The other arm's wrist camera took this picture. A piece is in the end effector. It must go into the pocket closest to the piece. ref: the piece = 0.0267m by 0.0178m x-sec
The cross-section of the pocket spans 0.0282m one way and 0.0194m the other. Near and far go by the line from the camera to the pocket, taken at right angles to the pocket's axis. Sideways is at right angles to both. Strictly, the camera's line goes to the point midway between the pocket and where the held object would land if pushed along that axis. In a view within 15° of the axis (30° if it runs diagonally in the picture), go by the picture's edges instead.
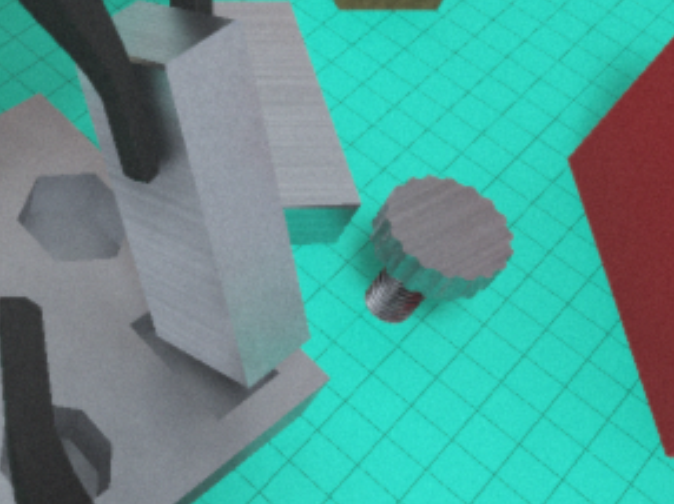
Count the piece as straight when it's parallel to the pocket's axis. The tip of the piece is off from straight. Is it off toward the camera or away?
toward

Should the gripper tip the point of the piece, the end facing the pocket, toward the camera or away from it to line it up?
Away from it

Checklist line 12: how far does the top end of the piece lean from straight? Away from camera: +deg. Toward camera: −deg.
7°

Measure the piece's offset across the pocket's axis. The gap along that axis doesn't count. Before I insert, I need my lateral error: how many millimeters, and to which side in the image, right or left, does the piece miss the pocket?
4.1 mm, right

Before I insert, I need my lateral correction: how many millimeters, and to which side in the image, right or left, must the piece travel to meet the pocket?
4.1 mm, left

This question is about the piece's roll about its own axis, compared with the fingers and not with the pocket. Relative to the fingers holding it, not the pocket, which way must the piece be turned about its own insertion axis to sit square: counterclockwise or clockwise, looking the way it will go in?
Counterclockwise

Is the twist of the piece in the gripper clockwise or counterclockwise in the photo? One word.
clockwise

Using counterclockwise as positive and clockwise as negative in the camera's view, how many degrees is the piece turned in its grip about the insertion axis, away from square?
-13°

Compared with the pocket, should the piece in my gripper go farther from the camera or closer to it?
It should go farther from the camera.

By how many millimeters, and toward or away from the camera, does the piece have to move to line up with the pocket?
3.0 mm away from the camera.

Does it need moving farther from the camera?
Yes.

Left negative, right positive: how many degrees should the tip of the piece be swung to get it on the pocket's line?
-32°
